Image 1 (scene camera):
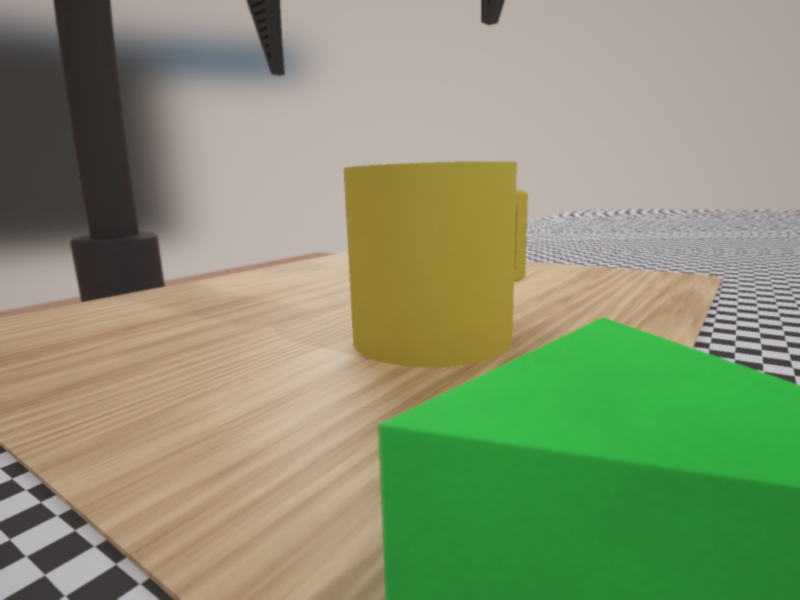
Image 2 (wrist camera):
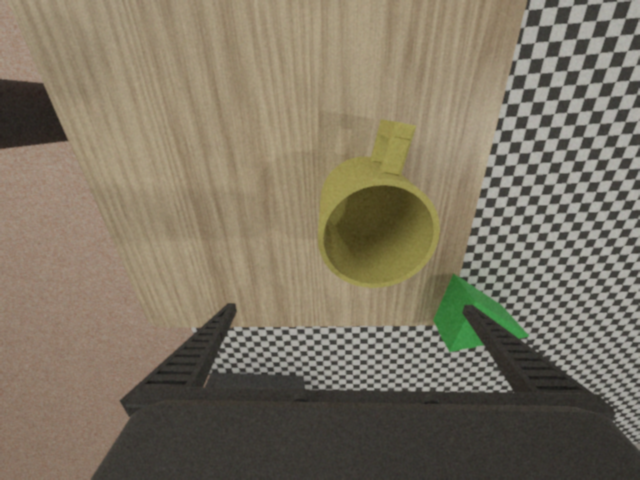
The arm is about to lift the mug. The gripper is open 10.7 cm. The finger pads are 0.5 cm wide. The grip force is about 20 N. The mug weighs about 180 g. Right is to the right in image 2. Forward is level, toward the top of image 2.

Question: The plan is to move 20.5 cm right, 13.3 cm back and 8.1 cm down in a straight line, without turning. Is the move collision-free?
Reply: Yes
